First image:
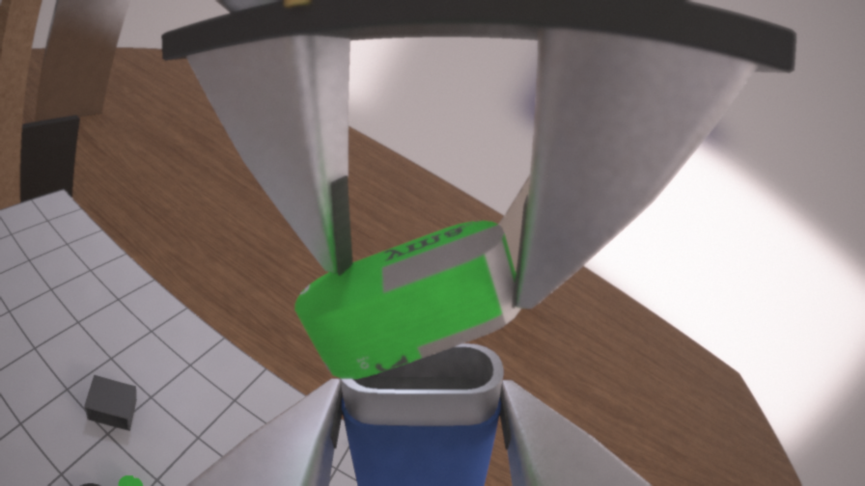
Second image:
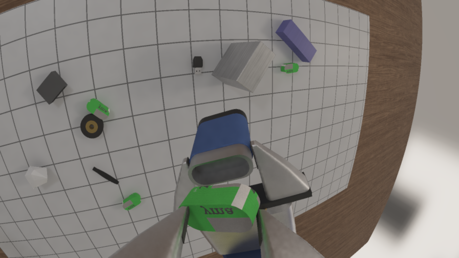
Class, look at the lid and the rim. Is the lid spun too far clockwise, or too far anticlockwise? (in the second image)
anticlockwise
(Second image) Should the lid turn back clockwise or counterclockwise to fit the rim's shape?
clockwise
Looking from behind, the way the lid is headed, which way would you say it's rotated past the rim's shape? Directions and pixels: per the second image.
Counterclockwise.
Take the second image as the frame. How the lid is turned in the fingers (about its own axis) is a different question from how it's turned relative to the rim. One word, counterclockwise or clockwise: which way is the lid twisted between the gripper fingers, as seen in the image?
counterclockwise
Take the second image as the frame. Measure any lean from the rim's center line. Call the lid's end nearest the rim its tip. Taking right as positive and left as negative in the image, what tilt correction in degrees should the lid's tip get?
-20°
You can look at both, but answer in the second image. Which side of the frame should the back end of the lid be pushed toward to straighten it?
Right
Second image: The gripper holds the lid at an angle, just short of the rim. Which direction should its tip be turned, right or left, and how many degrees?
Left, 20 degrees
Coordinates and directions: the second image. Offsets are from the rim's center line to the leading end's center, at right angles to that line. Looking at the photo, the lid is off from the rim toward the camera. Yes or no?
No
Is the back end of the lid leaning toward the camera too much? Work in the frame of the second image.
No
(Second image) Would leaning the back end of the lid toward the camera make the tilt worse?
No
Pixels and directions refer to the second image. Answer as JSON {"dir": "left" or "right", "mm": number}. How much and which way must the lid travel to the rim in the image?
{"dir": "left", "mm": 2}
